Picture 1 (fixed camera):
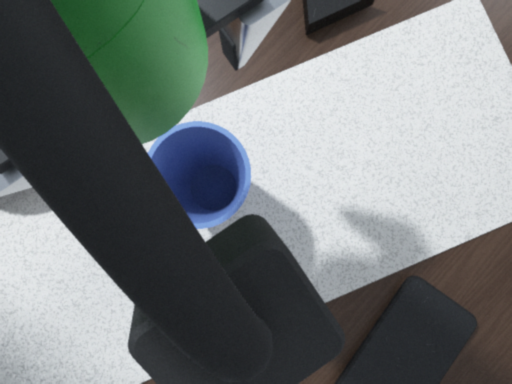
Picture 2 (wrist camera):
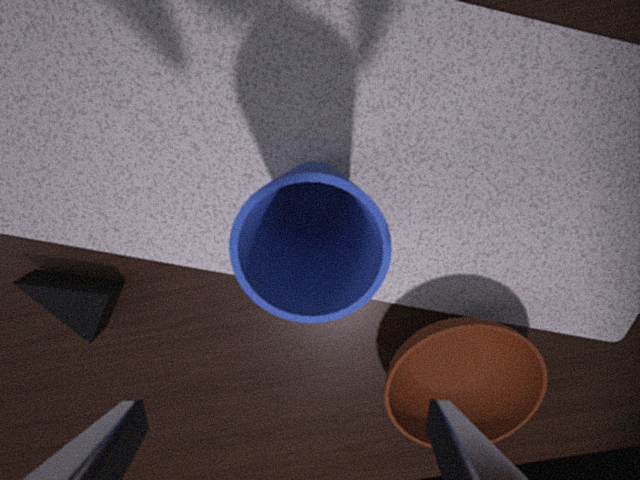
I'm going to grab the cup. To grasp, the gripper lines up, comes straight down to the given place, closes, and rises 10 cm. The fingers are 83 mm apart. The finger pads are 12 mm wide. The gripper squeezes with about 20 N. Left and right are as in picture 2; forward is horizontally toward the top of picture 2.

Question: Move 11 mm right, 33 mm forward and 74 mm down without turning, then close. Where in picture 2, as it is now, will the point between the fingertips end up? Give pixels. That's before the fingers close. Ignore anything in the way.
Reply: (323, 228)

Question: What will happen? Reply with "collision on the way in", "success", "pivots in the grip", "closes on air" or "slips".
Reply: success

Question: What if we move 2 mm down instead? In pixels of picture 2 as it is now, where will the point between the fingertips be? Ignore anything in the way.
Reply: (287, 407)

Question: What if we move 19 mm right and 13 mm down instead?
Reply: (347, 380)

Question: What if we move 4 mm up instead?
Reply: (285, 426)

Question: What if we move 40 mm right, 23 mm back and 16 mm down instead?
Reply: (404, 425)

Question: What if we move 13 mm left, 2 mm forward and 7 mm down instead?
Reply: (248, 388)

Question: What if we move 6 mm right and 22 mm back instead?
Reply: (308, 466)

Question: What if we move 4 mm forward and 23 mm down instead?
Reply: (292, 352)
